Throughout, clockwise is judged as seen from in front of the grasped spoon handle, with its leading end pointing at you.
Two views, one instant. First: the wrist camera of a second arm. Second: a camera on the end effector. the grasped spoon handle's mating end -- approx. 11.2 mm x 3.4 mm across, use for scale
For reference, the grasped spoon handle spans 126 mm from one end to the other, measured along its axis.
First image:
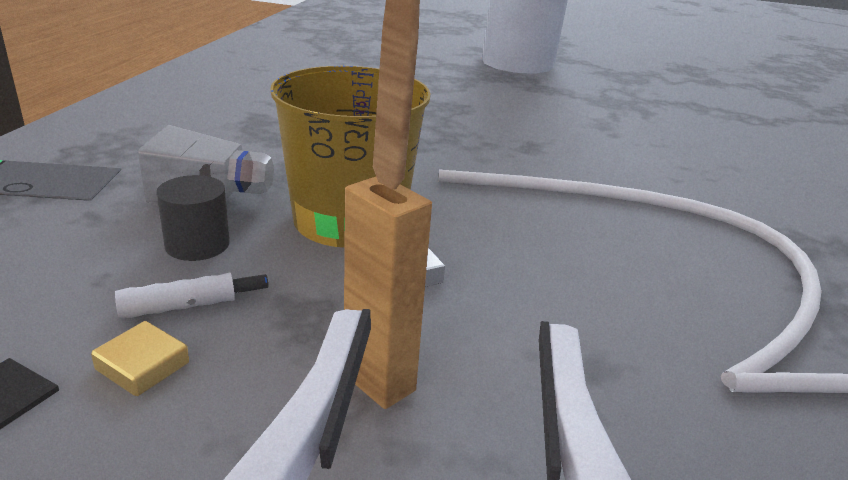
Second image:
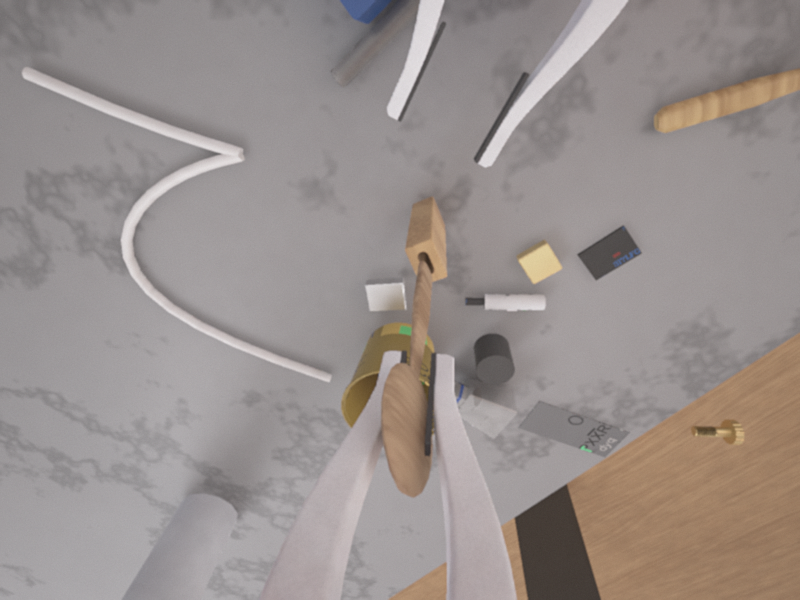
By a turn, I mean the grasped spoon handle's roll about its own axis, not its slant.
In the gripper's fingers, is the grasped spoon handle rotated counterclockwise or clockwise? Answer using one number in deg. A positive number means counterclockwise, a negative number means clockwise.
-28
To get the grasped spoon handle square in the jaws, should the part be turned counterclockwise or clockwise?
Counterclockwise
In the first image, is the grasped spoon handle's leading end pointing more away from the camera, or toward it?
Away
